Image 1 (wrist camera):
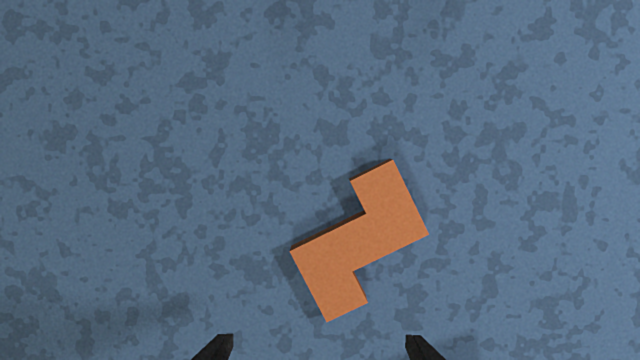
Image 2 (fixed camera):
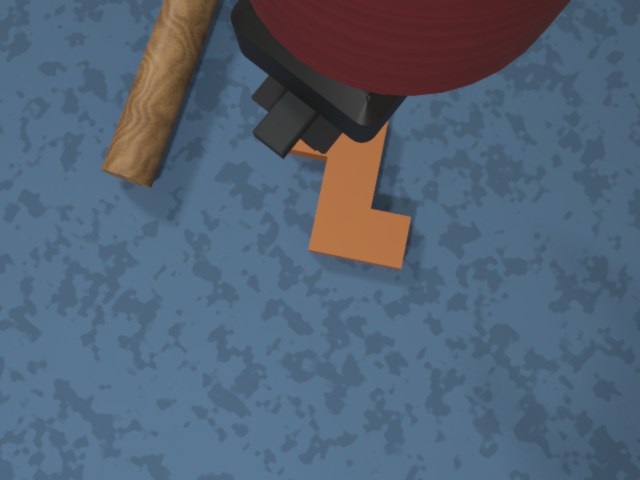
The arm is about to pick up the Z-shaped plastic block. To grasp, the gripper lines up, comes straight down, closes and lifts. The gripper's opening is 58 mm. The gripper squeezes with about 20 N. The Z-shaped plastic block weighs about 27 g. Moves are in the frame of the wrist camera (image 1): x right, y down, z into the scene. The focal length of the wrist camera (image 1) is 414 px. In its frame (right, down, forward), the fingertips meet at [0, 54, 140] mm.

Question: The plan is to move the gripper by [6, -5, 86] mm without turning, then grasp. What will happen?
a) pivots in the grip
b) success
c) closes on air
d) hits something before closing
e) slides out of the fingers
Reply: b

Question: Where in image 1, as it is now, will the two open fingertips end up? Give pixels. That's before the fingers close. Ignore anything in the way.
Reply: [276, 270] and [382, 270]

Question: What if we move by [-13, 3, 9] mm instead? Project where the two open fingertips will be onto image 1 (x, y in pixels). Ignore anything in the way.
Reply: [203, 337] and [364, 338]

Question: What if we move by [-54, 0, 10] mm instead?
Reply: [90, 329] and [250, 330]
